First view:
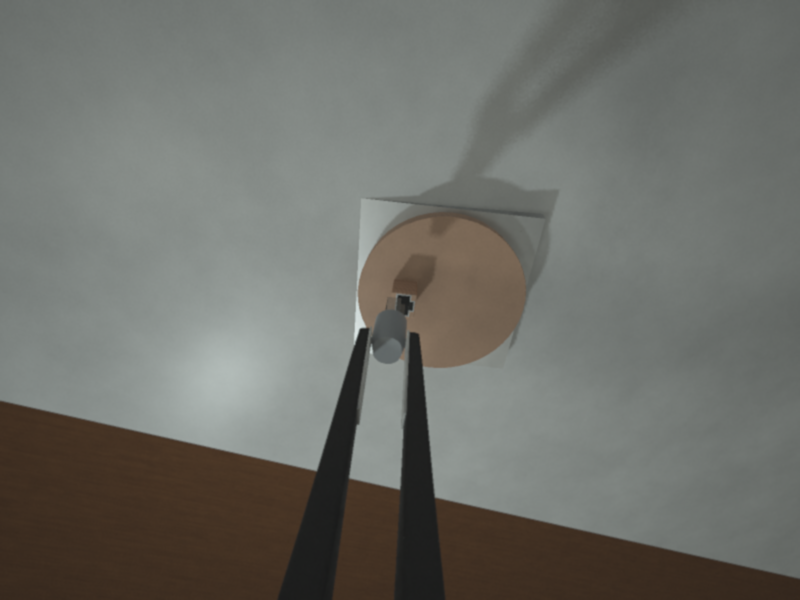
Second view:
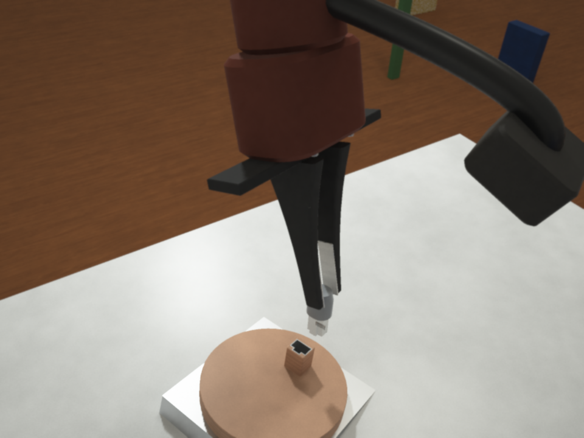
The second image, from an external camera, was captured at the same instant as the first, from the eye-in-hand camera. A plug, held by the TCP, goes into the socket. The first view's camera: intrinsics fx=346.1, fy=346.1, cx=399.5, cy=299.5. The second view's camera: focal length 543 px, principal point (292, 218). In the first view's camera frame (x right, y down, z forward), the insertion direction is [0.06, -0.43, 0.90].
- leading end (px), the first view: (393, 307)
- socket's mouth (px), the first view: (402, 305)
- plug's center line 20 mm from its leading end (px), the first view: (390, 331)
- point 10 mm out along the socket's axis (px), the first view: (401, 313)
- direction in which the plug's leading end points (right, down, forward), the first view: [0.06, -0.50, 0.86]
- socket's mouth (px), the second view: (301, 347)
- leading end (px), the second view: (317, 330)
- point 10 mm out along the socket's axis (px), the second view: (302, 336)
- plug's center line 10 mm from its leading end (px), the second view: (318, 318)
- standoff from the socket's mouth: 17.9 mm
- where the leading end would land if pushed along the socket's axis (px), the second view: (313, 349)
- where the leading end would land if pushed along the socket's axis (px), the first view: (396, 292)
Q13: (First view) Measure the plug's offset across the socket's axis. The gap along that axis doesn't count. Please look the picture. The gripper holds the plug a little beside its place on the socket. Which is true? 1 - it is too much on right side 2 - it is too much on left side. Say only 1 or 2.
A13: 2
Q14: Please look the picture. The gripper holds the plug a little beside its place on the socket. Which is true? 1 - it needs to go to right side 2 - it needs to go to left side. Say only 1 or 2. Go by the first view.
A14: 1
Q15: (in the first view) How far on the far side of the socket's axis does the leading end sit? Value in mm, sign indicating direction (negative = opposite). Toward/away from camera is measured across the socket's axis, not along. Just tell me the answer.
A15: -7.2
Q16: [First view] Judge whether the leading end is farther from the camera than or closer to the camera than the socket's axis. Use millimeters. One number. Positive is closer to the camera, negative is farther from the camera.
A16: 7.2
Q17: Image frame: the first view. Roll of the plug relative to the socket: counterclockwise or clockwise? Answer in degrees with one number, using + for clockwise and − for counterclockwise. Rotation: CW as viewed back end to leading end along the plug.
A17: 0
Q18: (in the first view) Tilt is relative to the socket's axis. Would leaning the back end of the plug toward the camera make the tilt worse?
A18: No
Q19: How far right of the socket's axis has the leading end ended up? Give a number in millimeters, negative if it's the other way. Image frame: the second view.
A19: 8.5
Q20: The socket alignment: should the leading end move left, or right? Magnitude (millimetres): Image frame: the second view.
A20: 8.5 mm left
